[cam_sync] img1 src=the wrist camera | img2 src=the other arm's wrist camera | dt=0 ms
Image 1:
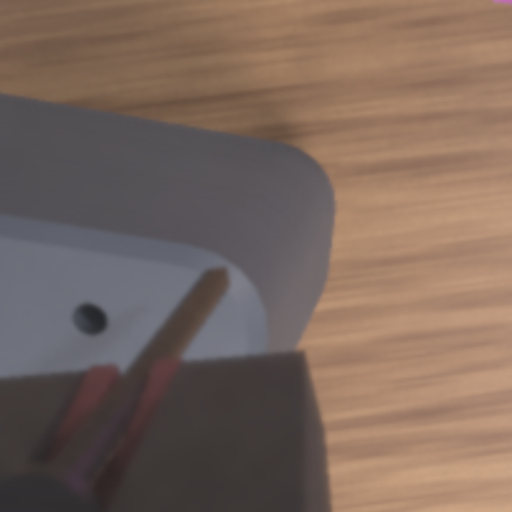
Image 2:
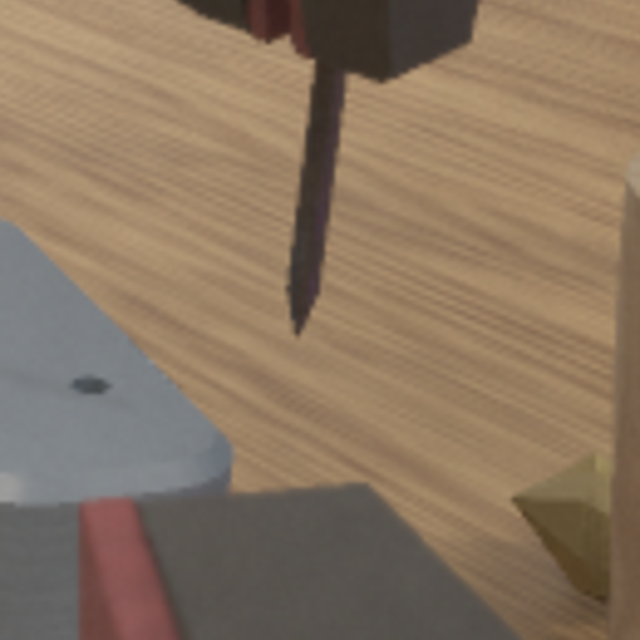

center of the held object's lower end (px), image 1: (225, 268)
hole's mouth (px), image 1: (90, 319)
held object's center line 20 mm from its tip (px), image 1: (138, 385)
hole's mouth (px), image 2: (90, 385)
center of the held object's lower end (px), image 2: (297, 336)
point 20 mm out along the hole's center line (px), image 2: (114, 85)
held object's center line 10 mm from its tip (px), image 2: (317, 178)
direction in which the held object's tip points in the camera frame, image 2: [-0.02, 0.87, 0.49]
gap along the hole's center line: 7.2 mm
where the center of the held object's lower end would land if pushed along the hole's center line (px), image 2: (283, 444)
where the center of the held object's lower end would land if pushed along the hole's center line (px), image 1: (247, 238)

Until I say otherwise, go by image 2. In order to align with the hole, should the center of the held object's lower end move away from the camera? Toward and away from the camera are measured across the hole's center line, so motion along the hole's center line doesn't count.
yes

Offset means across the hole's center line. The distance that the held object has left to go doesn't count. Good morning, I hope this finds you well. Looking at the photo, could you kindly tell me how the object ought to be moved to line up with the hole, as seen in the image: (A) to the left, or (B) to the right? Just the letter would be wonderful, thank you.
A

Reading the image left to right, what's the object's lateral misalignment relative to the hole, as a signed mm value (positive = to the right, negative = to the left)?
+12.5 mm
